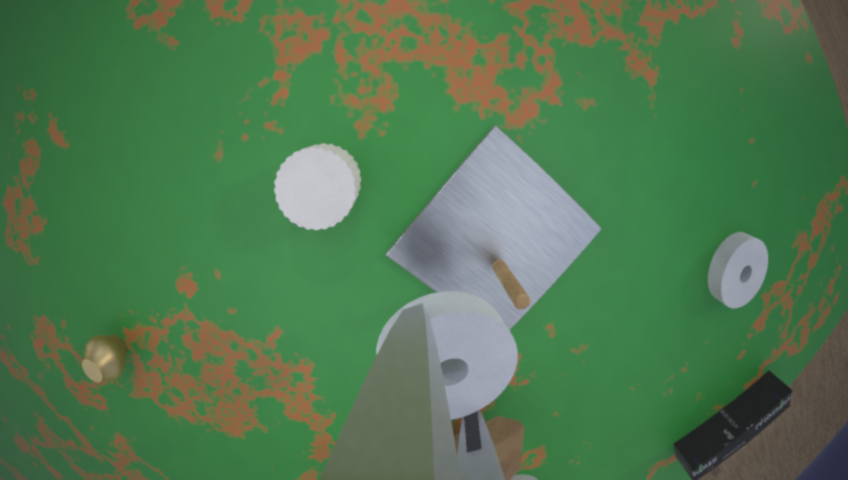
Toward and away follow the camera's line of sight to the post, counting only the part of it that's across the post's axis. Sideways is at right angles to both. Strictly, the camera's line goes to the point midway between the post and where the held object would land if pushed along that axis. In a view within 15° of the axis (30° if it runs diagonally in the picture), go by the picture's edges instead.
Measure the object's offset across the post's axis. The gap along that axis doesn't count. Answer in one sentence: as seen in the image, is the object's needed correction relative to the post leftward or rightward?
Its needed correction is rightward.

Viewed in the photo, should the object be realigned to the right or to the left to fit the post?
Right

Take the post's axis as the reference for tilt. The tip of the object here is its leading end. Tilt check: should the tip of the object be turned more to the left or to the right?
right

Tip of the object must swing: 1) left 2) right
2

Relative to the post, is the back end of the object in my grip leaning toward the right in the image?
Yes

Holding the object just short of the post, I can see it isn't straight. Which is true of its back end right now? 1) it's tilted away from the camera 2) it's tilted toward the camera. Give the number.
1

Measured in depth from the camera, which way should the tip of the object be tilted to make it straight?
Away from the camera

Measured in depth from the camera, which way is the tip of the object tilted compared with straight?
Toward the camera
